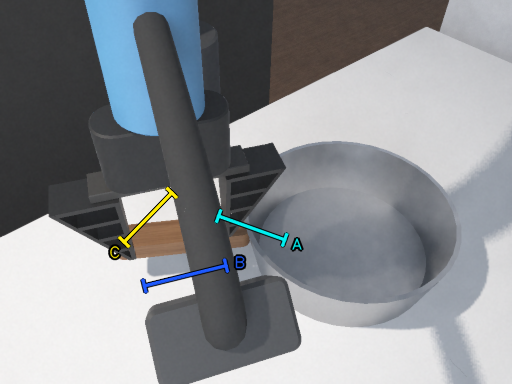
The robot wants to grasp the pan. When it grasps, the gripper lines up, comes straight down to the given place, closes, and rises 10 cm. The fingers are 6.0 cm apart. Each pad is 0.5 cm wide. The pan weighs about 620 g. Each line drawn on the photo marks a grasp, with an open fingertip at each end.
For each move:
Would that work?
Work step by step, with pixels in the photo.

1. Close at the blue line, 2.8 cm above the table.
Open fingertips: (144, 285) and (225, 265)
Way in: clear.
Between the pads: nothing. They close 1.1 cm to the side of it.
Answer: No
